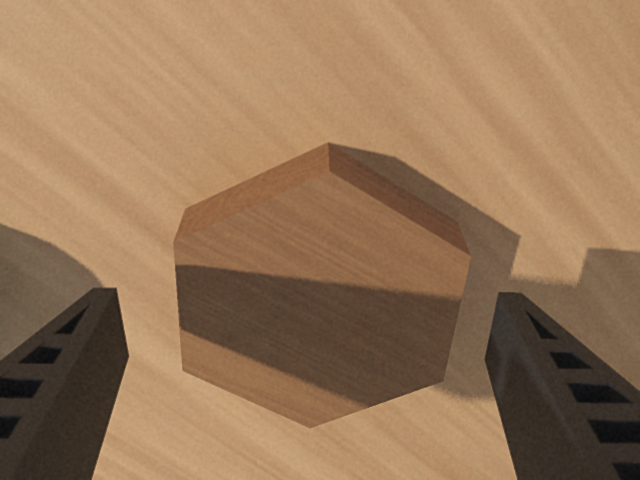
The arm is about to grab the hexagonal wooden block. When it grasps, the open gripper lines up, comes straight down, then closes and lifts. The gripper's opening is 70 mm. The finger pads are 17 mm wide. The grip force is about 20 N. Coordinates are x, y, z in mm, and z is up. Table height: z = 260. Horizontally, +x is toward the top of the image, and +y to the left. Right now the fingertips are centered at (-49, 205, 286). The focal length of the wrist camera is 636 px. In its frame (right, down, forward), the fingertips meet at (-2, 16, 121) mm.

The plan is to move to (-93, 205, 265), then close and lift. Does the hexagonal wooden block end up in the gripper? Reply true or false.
false
